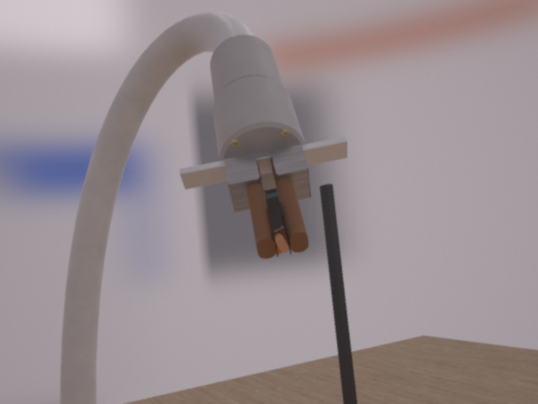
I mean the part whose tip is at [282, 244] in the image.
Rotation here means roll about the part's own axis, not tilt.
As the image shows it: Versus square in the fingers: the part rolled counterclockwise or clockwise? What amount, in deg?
counterclockwise, 18.5°

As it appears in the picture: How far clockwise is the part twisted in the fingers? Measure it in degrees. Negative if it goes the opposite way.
-18.5

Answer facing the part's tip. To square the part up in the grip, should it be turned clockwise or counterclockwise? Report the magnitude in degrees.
clockwise, 18.5°

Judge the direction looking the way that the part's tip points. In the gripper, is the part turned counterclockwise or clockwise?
clockwise
